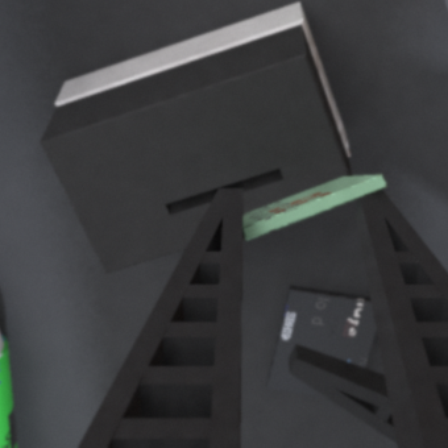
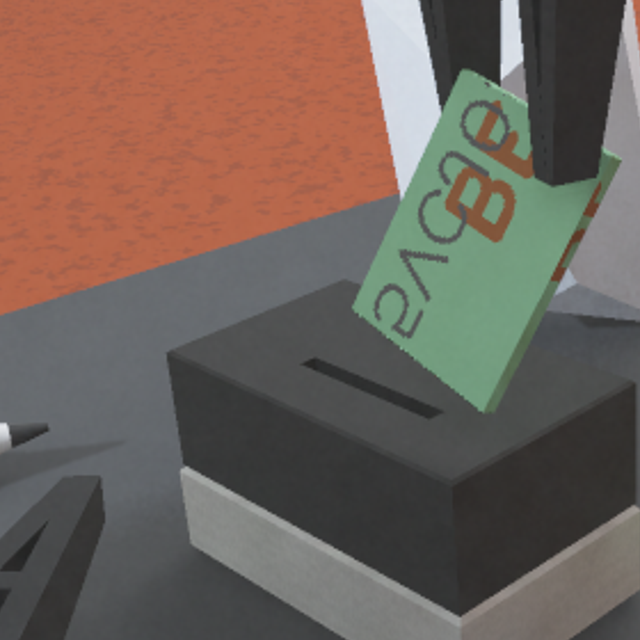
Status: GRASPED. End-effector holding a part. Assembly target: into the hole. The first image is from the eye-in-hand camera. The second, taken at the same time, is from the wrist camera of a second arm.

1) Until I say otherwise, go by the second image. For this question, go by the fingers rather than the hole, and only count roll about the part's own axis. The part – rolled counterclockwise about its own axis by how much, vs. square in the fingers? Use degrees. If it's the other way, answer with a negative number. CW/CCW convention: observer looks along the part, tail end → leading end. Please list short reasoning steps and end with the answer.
Across its leading end, its midline runs from (356,310) to (487,413)
Square in the fingers, that would run from (383,315) to (460,409)
So it's rolled about 20° counterclockwise
=> +20
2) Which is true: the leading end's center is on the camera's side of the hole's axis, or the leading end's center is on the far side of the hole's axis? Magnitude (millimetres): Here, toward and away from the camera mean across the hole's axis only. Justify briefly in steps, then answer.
The second image: leading end at (419,359), hole at (369,386)
The first image: leading end at (287,203), hole at (224,191)
Let g be the gap along the axis, d the offset away from the second image's camera, and s the offset to the right in the second image
s ≈ 6.4 mm
In the second image it looks 2.6 mm out along the axis: 0.9 g + 0.45 d - 0.01 s = 2.6
In the first image it looks 12.2 mm across the axis (right is positive): -0.95 d + 0.31 s = 12.2
Solving: g = 8.3 mm, d = -10.8 mm
=> Camera's side, 10.8 mm
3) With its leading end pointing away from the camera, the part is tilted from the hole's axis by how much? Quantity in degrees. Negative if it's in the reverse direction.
-5
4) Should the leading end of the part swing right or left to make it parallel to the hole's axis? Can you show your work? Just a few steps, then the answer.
Leading end at (419,359)
20 mm back along its center line: (492,208)
If it were straight, that would be at (408,198)
The difference has a component of 85.0 px right
At about 8.89 px/mm, that's 85.0 / 8.89 = 9.6 mm
Its tail end leans asin(9.6 / 20) = 29° that way, so its leading end points left
=> Right
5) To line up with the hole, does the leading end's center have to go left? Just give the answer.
Yes
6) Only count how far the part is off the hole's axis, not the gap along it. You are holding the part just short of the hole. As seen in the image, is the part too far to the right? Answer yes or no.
Yes
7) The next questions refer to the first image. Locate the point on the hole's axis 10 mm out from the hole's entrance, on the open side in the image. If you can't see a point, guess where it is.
(222,217)
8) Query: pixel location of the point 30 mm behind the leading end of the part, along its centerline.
(313,206)
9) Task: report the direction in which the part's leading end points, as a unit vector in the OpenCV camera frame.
[-0.10, 0.09, 0.99]
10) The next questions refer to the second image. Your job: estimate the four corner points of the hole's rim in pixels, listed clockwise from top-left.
(299,364), (315,357), (444,411), (429,419)
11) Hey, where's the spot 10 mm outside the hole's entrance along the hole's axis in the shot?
(362,314)
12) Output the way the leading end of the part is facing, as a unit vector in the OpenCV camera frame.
[-0.42, 0.86, 0.29]
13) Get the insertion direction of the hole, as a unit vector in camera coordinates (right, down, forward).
[0.07, 0.90, 0.43]
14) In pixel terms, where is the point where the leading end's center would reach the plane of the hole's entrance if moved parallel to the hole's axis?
(424,422)
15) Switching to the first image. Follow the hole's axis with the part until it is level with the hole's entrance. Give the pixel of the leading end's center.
(285,183)
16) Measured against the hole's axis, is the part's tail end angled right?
Yes
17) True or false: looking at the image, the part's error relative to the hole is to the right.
True
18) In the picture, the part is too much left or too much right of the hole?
Too much right
